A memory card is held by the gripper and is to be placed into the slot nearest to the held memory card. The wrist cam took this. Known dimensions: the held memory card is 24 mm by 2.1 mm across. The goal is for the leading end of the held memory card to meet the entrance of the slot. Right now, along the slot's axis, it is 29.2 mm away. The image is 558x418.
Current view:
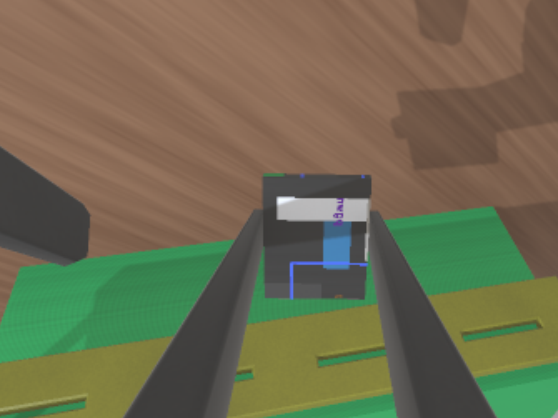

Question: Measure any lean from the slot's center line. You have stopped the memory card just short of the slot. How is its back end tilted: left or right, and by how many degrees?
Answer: Left, 2.2°

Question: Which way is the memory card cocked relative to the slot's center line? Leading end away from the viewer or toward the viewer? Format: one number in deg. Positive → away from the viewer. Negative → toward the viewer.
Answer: -20.2

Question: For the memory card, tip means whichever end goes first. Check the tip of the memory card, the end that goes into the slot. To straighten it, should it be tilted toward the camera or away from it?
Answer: Away from it

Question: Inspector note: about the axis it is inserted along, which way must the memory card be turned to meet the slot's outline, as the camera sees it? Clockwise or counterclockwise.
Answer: counterclockwise

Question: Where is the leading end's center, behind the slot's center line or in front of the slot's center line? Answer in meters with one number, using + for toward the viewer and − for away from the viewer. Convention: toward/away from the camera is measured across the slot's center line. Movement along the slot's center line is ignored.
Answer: 0.002
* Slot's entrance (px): (361, 353)
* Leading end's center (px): (314, 296)
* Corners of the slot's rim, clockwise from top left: (317, 356), (402, 341), (405, 350), (319, 365)
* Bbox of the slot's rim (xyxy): [317, 341, 405, 365]
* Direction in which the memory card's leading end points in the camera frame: [-0.02, 0.95, 0.32]
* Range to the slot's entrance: 15.1 cm
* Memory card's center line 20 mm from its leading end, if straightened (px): (316, 245)
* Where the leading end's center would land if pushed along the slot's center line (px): (313, 354)
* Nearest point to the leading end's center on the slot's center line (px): (370, 295)
